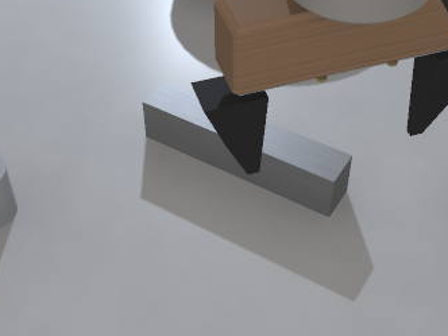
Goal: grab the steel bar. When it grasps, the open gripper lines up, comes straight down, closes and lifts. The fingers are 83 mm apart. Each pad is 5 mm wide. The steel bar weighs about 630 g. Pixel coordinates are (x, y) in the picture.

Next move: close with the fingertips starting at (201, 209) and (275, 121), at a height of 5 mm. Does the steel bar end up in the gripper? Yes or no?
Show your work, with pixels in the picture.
Way in: clear.
The fingers overlap it by 23 mm from their tips.
Width at the pads: 22 mm
Once gripped, the pads press on it head-on.
Weight: about 630 g
Center of mass: (242, 145), 2 mm horizontally from the middle of where it's gripped
The pads can hold that.
Answer: Yes
